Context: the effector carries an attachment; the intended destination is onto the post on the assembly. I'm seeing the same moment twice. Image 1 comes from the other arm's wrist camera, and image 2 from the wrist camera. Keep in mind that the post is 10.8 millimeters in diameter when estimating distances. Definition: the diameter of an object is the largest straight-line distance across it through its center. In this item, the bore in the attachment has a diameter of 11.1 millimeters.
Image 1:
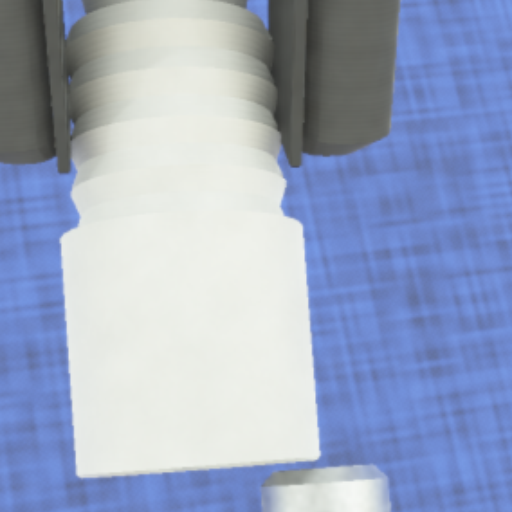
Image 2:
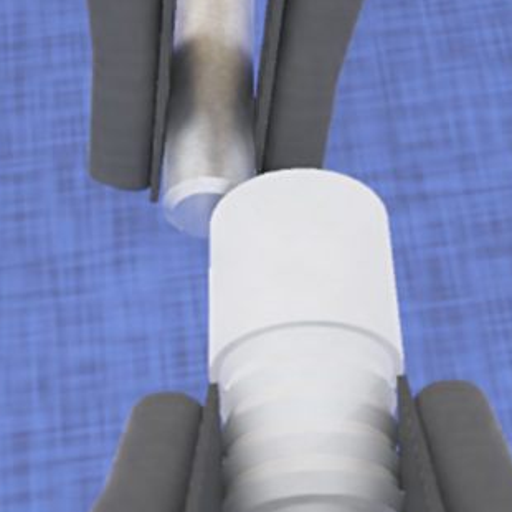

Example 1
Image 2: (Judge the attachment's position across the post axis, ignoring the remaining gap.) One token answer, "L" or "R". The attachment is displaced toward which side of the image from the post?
R
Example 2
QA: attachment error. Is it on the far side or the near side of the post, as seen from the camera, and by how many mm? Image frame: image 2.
Far side, 1.2 mm
